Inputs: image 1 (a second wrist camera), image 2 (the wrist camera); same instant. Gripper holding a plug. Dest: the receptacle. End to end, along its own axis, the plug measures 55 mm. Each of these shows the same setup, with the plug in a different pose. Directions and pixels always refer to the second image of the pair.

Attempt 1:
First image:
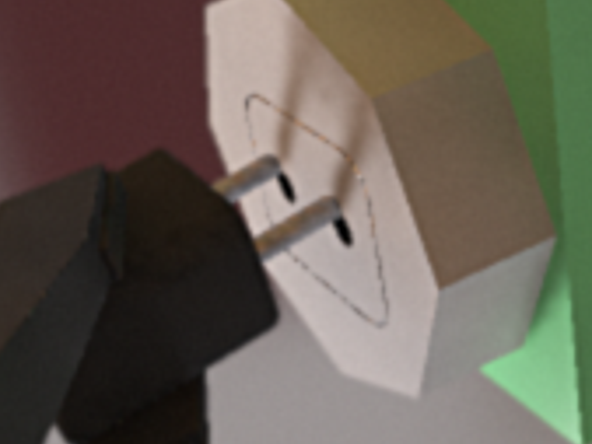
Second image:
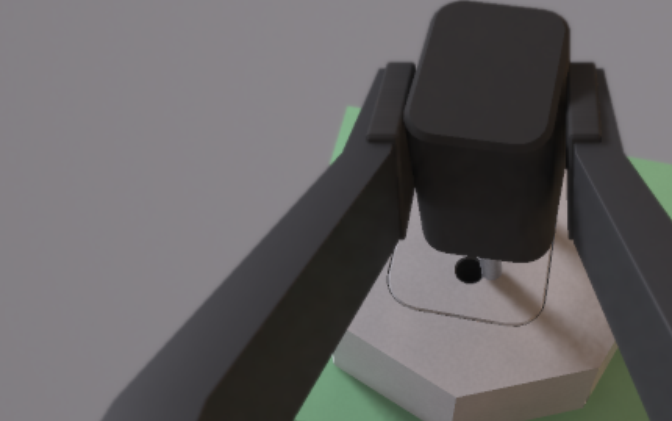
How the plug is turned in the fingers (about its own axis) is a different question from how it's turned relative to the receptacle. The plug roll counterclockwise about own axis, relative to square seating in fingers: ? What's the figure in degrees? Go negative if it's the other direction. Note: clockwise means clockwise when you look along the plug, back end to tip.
-9
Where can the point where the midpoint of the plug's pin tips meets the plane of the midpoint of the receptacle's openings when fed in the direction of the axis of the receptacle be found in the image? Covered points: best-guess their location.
[499, 234]

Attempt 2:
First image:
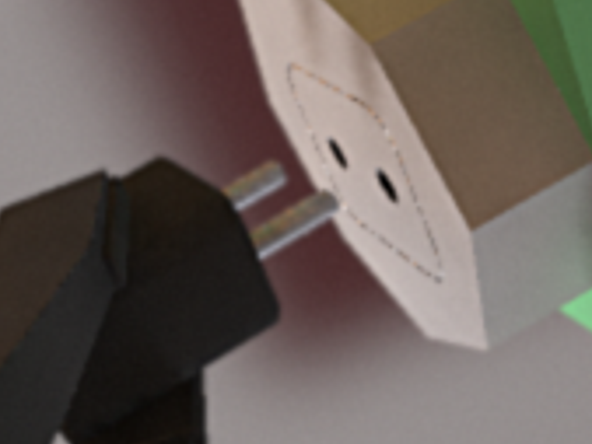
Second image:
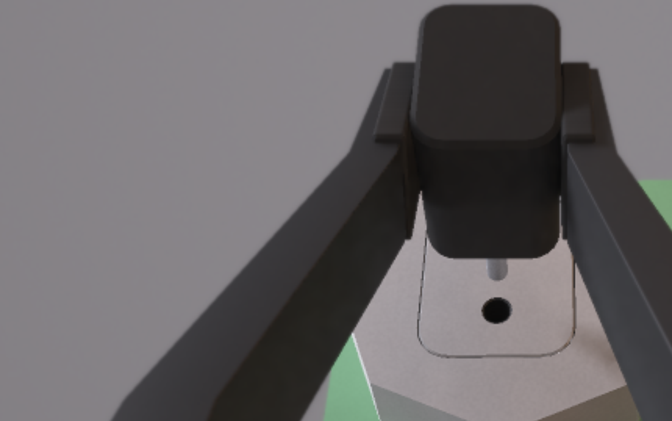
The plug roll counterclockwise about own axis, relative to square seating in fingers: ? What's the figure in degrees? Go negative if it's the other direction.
0
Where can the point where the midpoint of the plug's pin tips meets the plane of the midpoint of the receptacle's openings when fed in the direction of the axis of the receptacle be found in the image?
[500, 256]

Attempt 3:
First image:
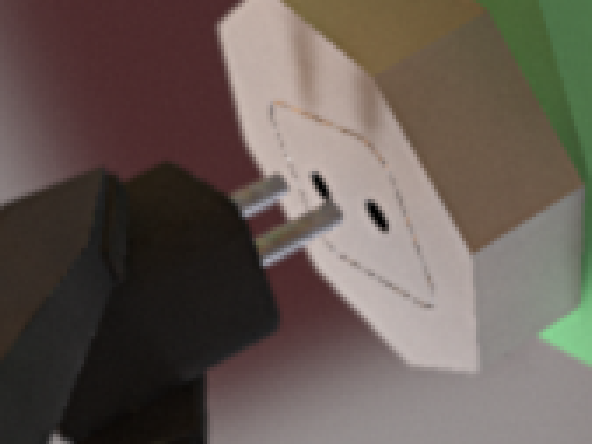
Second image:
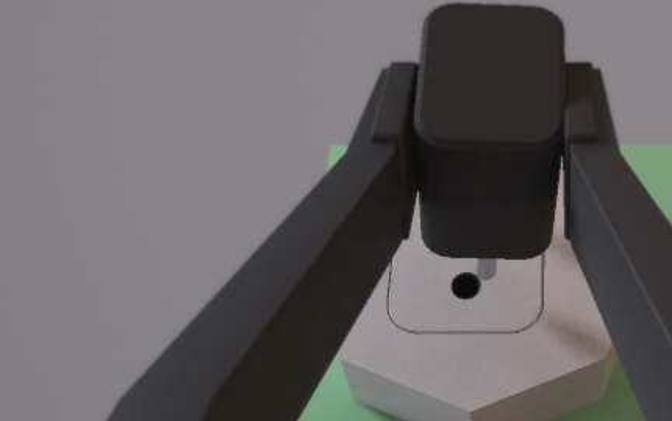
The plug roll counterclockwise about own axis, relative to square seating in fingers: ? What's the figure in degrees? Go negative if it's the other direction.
0
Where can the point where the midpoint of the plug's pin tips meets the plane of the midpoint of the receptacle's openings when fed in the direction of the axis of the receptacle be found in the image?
[488, 246]

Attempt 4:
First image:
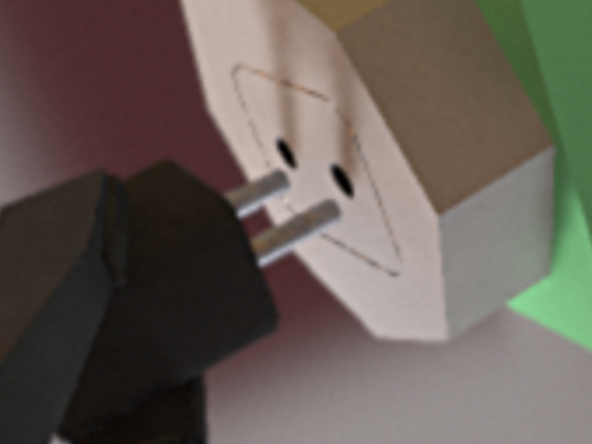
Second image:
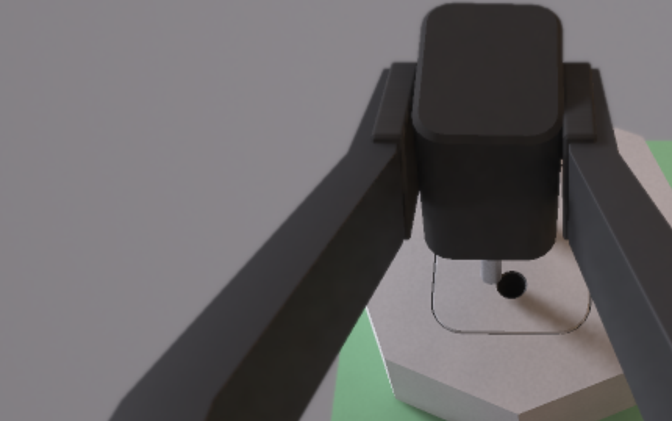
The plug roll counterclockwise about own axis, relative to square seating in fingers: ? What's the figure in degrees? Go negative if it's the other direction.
0
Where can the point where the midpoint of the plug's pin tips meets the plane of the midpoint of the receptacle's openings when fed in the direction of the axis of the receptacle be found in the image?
[493, 241]
